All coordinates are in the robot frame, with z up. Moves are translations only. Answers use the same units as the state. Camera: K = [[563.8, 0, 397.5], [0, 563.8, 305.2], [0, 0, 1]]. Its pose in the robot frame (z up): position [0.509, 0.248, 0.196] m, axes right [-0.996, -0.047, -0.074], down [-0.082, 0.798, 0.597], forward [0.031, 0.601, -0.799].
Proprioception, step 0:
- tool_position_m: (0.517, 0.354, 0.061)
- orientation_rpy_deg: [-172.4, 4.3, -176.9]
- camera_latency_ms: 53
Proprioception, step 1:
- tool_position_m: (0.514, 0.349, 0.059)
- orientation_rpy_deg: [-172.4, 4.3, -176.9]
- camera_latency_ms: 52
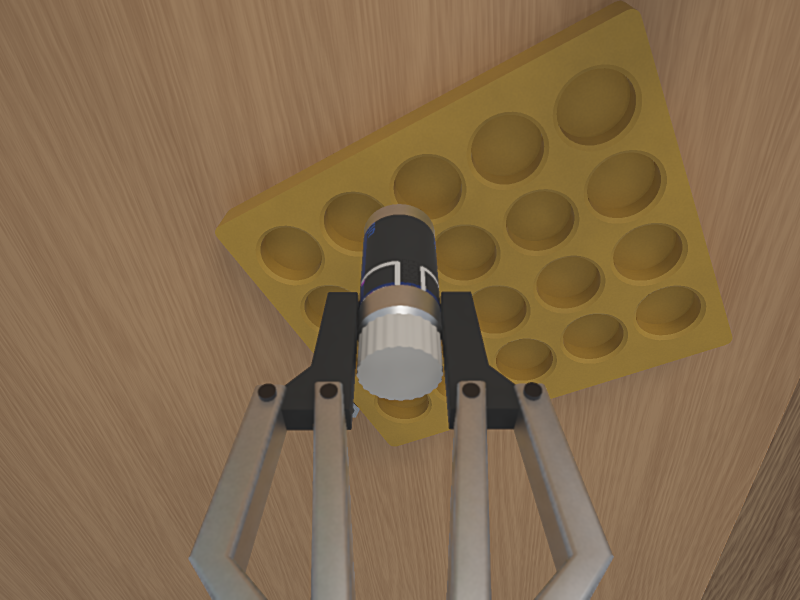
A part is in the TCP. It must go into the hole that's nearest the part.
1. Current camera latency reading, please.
52 ms
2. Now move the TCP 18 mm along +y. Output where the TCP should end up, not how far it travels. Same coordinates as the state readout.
(0.514, 0.367, 0.059)
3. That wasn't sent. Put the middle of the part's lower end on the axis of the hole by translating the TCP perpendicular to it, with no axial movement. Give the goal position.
(0.505, 0.345, 0.059)
